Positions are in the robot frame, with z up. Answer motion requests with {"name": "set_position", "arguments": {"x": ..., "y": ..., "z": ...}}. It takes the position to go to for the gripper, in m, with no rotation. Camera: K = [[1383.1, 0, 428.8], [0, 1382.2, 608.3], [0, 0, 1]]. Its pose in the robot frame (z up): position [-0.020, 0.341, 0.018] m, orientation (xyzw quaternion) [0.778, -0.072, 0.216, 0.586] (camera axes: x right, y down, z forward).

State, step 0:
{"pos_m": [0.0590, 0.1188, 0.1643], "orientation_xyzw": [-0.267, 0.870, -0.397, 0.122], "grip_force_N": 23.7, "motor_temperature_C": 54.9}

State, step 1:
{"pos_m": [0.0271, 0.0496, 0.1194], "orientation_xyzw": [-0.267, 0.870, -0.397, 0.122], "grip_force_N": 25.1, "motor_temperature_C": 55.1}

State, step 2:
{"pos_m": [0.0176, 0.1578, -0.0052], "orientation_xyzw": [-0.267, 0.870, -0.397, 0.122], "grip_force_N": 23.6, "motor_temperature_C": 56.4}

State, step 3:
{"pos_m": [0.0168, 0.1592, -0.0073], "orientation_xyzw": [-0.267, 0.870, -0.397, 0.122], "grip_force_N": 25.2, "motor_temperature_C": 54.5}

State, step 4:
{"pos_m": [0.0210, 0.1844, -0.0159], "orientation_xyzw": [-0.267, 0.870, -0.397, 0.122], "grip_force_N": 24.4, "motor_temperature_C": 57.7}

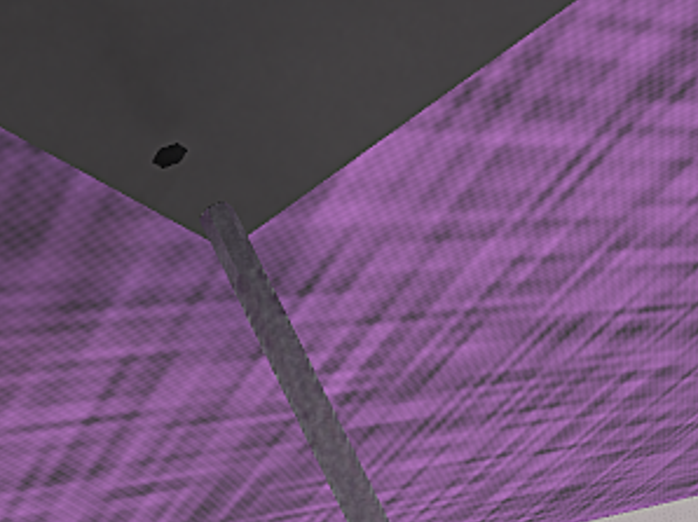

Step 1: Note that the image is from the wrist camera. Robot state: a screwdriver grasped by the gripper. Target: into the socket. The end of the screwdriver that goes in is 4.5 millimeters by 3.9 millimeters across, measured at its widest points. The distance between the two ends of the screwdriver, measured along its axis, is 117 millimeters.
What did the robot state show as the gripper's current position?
[0.0210, 0.1844, -0.0159]
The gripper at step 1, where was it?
[0.0271, 0.0496, 0.1194]
